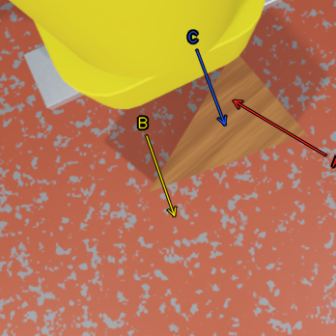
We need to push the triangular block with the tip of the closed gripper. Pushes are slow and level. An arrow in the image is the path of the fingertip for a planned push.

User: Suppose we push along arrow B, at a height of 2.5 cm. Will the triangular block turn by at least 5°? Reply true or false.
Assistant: true
